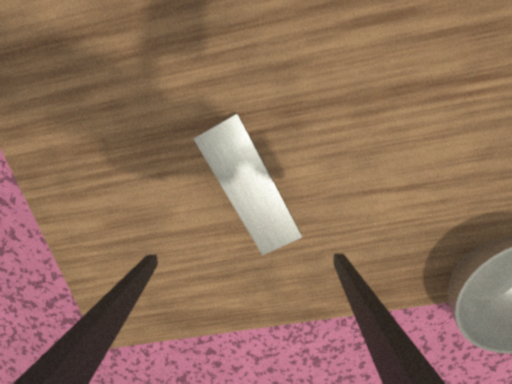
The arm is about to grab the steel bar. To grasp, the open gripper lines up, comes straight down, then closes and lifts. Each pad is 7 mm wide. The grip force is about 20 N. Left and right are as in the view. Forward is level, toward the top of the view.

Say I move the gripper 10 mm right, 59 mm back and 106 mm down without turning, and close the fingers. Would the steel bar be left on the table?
Yes.

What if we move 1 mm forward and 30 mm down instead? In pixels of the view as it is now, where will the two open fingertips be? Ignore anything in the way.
(175, 232) and (321, 231)

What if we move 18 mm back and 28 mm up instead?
(139, 326) and (346, 326)

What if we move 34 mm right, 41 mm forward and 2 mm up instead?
(214, 188) and (413, 186)

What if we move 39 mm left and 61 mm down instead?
(138, 215) and (261, 213)
